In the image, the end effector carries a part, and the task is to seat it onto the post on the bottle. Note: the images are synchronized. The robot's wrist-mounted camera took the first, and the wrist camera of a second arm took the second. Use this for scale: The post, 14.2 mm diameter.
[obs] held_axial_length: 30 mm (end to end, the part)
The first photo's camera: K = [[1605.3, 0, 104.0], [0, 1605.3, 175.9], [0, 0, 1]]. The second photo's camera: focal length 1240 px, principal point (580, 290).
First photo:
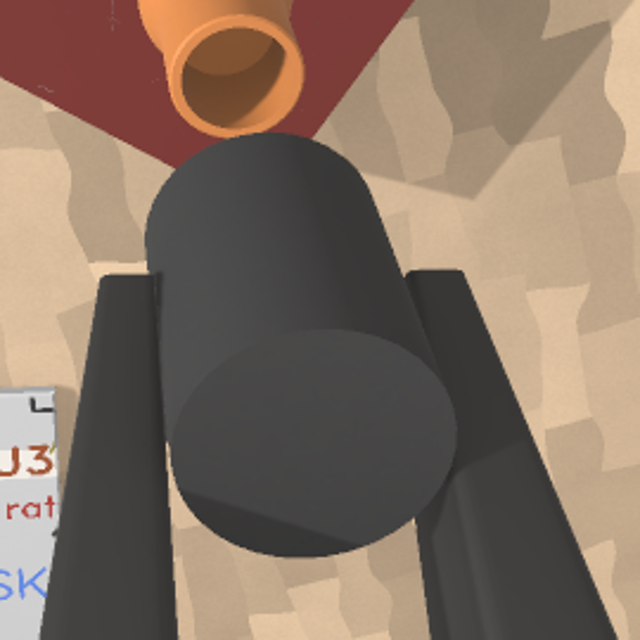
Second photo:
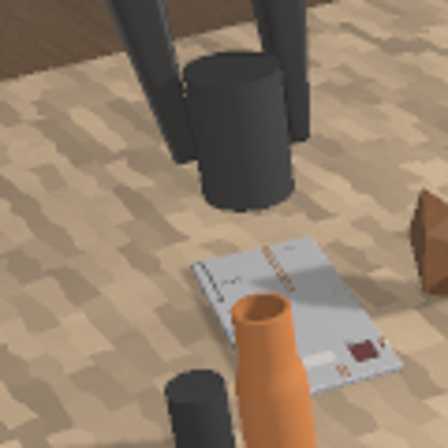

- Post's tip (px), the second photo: (260, 307)
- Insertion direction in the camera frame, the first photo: [-0.04, -0.48, 0.88]
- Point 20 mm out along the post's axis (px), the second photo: (250, 234)
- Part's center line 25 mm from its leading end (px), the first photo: (303, 407)
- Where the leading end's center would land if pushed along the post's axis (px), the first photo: (224, 85)
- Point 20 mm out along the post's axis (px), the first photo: (261, 170)
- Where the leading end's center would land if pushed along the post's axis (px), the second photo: (265, 304)
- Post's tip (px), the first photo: (237, 79)
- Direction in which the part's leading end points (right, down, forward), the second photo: [-0.01, 0.85, 0.53]
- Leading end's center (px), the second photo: (249, 191)
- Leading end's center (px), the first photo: (260, 234)
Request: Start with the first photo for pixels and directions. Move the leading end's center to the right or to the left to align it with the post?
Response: Right
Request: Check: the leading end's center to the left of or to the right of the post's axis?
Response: Left
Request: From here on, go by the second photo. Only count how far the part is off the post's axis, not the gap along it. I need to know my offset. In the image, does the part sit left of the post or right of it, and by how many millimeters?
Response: Right of it, 1.2 mm
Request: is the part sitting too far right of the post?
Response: yes
